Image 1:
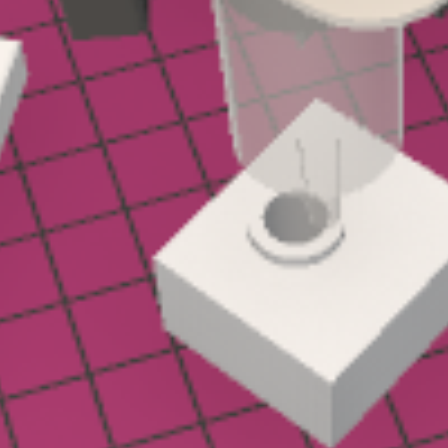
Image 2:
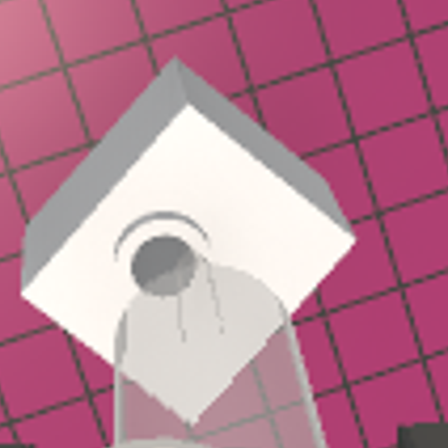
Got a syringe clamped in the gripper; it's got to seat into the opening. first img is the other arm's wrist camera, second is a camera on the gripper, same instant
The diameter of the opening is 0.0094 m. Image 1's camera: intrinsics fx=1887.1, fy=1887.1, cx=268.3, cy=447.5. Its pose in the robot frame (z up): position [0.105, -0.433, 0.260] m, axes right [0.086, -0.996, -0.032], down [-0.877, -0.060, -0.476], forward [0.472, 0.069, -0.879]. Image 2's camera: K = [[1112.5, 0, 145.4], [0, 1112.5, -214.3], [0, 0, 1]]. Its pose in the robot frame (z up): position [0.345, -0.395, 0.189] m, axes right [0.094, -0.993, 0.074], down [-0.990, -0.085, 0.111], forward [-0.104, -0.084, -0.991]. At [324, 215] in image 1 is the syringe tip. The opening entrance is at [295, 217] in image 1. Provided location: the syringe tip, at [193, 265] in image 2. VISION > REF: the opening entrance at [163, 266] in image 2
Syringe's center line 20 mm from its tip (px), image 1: [317, 128]
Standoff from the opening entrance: 0 mm
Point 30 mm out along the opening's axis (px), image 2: [187, 405]
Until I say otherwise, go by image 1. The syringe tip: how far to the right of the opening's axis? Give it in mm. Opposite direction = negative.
4
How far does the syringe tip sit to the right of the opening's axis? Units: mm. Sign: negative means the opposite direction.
4
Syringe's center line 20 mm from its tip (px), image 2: [205, 352]
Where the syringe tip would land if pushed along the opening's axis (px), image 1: [324, 216]
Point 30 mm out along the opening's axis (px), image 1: [291, 81]
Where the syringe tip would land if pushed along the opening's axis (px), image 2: [192, 264]
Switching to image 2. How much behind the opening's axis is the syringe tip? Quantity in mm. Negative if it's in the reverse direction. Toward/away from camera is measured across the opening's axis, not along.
1
